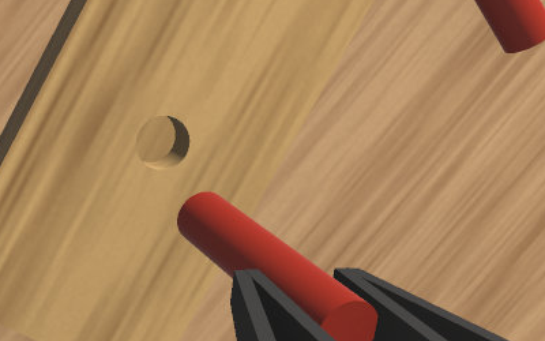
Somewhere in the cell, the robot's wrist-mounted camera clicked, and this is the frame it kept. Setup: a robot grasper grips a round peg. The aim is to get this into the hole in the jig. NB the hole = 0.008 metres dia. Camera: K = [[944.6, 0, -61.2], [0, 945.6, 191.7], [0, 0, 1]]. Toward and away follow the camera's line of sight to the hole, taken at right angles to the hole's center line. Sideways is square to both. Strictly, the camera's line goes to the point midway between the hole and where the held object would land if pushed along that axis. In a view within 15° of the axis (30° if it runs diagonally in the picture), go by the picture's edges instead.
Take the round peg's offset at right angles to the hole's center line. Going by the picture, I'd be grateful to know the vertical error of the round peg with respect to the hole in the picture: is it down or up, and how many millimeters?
Down, 6.2 mm
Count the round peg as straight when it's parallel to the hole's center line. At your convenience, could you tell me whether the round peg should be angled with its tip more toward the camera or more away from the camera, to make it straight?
Away
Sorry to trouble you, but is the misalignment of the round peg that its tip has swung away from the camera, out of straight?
No
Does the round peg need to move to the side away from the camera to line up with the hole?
No
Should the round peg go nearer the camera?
Yes
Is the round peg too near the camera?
No
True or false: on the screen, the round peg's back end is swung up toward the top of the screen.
False
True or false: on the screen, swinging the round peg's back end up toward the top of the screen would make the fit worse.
False
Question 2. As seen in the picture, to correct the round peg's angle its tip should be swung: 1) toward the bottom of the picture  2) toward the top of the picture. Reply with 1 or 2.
1
